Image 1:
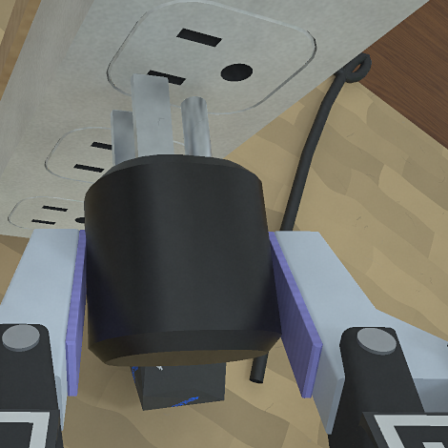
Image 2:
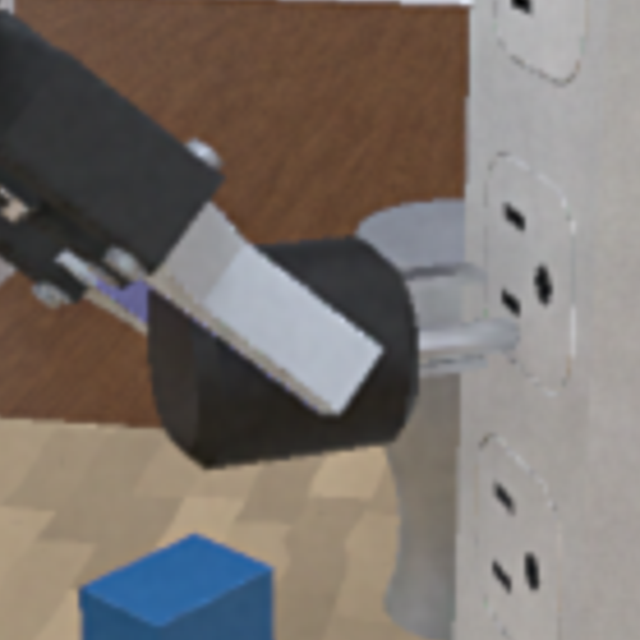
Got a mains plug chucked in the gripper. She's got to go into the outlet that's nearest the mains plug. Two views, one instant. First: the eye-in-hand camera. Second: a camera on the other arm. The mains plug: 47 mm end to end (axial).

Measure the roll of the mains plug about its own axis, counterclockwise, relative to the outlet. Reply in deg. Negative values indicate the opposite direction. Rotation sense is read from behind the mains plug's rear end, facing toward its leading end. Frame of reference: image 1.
+5

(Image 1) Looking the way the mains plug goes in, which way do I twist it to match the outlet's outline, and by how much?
Clockwise, 5°

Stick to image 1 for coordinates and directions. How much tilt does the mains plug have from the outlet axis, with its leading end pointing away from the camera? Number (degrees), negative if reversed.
-1

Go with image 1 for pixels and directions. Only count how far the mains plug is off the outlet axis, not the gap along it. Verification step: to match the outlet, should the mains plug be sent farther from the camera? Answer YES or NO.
NO

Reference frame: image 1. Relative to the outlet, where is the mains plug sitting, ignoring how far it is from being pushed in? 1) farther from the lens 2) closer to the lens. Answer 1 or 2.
1
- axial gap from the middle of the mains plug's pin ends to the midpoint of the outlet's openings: 2.6 mm
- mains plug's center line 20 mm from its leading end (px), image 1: (172,199)
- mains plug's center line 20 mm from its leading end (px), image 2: (362,339)
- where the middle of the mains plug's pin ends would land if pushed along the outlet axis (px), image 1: (163,85)
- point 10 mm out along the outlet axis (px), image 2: (458,278)
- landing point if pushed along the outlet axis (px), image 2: (512,321)

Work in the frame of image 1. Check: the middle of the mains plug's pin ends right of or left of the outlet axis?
left

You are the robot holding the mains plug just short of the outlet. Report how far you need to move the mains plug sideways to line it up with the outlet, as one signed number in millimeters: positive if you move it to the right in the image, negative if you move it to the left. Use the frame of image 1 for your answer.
+8.0 mm
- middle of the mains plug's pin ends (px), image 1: (163,98)
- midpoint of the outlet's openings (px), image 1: (207,65)
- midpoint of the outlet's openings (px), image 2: (526,271)
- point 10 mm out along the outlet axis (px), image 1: (210,115)
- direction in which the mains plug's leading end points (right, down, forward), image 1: [-0.05, -0.95, 0.32]

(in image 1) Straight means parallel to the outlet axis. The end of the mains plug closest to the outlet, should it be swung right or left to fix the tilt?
It should be swung right.

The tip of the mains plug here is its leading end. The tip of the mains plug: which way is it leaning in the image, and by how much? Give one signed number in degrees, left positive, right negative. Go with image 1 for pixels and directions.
3°
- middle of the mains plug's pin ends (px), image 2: (495,323)
